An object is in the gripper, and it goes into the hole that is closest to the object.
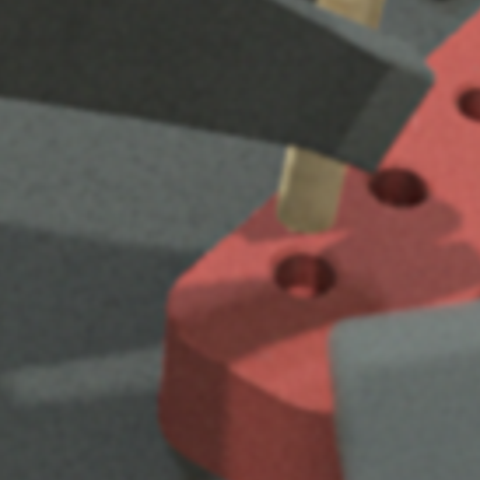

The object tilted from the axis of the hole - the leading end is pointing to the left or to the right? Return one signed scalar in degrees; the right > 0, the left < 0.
-3
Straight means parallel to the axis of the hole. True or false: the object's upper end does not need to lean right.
true
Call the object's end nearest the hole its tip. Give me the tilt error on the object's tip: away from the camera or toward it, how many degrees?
Toward the camera, 9°
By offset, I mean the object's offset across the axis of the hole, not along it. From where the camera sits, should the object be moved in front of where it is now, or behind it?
behind
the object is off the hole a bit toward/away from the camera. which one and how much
toward, 2 mm
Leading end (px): (304, 220)
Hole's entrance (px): (306, 270)
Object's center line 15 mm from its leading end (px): (329, 100)
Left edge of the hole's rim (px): (274, 265)
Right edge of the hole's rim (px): (338, 274)
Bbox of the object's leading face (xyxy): [280, 206, 328, 234]
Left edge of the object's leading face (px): (280, 216)
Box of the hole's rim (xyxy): [273, 248, 338, 292]
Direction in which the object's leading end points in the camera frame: [-0.10, 0.68, 0.72]
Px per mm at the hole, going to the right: 8.6
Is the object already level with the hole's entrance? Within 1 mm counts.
No
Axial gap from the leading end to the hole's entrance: 9 mm
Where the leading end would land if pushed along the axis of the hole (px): (294, 280)
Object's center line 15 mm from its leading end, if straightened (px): (321, 112)
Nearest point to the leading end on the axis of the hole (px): (316, 209)
